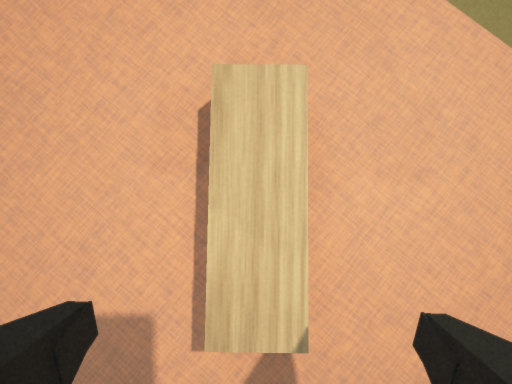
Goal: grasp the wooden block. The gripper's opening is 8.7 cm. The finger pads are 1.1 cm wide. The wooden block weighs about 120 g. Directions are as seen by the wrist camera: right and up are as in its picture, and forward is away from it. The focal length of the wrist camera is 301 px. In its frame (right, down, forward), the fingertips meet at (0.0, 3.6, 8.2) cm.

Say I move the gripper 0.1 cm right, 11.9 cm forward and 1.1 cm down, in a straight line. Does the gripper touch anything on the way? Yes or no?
Yes

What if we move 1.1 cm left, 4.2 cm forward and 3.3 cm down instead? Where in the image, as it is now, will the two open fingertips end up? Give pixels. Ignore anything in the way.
(122, 356) and (334, 363)

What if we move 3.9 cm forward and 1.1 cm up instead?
(147, 250) and (363, 257)

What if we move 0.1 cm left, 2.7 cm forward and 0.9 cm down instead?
(132, 309) and (371, 317)
